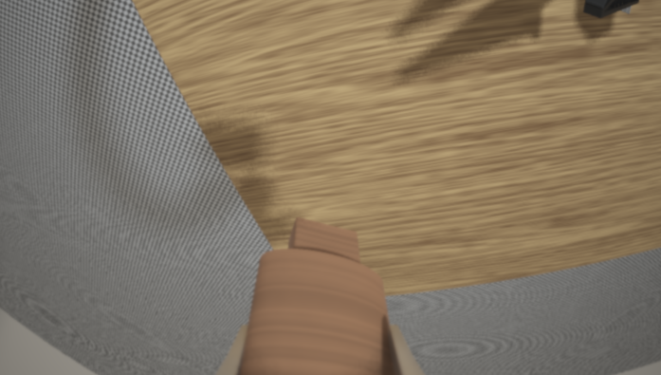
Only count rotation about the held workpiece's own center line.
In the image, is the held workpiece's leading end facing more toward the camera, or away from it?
Away
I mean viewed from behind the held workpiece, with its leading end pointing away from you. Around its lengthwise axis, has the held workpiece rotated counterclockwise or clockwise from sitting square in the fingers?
Clockwise
